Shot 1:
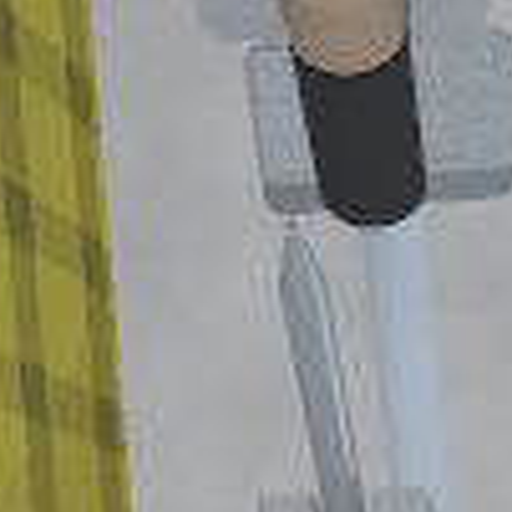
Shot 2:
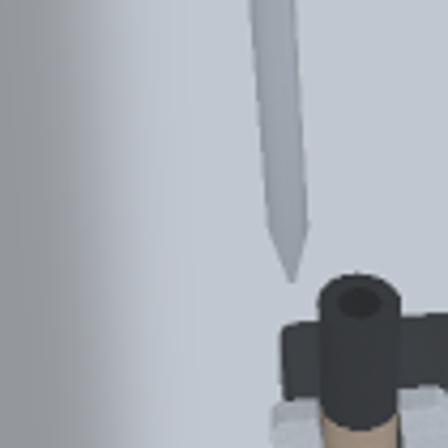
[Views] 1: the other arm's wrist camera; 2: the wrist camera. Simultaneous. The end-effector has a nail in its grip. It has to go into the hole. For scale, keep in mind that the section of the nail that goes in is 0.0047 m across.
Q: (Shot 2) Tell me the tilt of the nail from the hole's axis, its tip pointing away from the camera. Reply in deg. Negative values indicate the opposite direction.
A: -8.9
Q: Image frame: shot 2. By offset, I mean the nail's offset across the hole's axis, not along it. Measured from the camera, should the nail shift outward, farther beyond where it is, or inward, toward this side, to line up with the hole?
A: Inward
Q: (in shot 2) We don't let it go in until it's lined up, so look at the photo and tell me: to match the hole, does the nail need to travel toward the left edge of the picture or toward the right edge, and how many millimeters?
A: Toward the right edge, 7.9 mm
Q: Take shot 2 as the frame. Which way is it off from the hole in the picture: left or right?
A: Left
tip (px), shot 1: (290, 220)
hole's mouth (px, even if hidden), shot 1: (372, 183)
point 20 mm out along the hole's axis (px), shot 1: (396, 331)
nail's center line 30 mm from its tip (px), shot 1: (335, 459)
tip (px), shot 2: (291, 282)
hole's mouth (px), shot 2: (359, 302)
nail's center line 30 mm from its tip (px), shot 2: (273, 21)
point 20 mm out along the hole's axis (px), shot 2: (359, 157)
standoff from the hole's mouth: 0.8 mm
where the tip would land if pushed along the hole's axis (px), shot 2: (292, 287)
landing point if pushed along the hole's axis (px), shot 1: (289, 213)
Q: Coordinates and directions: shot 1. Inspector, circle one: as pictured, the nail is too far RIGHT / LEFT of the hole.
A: Left
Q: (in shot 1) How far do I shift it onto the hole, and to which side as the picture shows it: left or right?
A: 8.2 mm to the right
